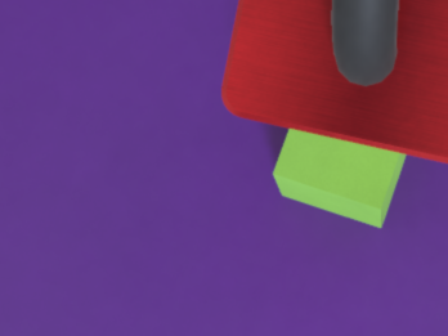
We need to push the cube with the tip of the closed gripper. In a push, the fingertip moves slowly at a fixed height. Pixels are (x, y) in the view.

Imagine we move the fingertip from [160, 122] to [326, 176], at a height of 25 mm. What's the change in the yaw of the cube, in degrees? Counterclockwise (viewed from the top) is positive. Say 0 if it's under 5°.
26
